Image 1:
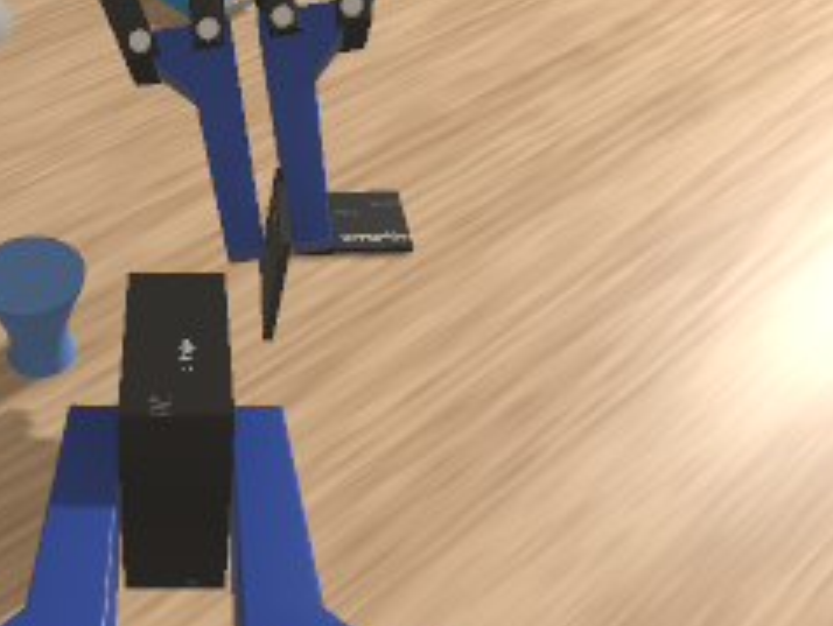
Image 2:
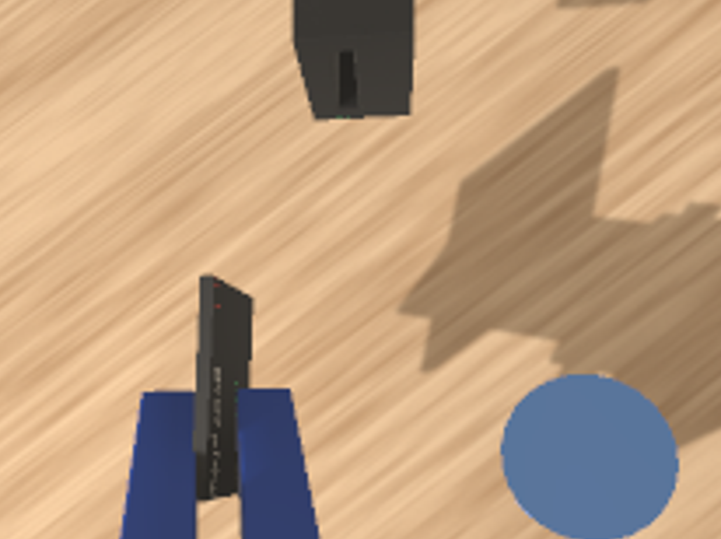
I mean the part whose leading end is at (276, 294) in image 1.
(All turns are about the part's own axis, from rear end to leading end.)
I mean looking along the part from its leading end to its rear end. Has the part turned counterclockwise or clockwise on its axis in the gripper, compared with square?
clockwise

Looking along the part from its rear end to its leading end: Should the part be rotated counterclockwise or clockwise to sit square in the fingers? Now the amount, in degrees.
clockwise, 16 degrees

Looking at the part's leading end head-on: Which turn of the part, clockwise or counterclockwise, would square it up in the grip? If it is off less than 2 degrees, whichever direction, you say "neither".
counterclockwise

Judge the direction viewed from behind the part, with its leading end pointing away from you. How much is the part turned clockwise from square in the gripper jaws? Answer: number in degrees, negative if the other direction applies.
-16
